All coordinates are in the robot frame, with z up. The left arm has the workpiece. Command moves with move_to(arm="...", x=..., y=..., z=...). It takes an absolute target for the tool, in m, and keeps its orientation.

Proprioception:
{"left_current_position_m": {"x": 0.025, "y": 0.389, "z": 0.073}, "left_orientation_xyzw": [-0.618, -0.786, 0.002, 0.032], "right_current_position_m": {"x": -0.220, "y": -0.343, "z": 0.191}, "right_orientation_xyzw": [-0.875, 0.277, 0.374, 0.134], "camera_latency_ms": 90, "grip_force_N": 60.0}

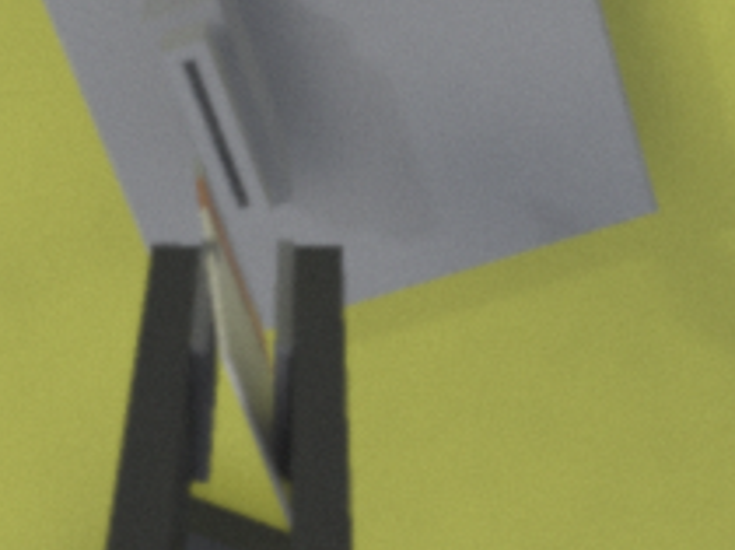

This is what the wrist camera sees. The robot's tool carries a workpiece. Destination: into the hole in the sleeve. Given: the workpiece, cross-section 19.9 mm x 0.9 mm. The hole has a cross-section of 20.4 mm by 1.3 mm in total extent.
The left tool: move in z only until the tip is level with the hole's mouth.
move_to(arm="left", x=0.025, y=0.389, z=0.058)

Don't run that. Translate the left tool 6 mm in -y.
move_to(arm="left", x=0.025, y=0.383, z=0.073)
